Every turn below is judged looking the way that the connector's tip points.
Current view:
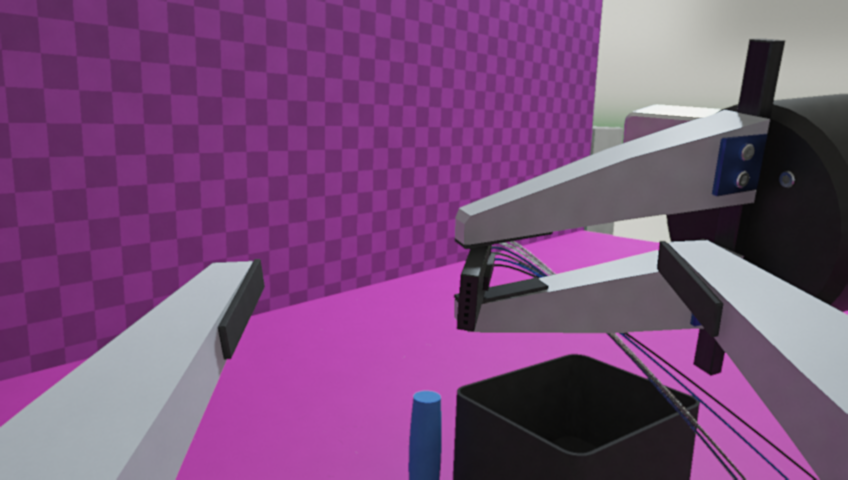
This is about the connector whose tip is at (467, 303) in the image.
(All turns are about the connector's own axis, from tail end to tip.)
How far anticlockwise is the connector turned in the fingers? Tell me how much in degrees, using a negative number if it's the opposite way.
3
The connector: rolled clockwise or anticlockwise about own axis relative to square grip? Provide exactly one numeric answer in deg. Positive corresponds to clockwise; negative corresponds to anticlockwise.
-3
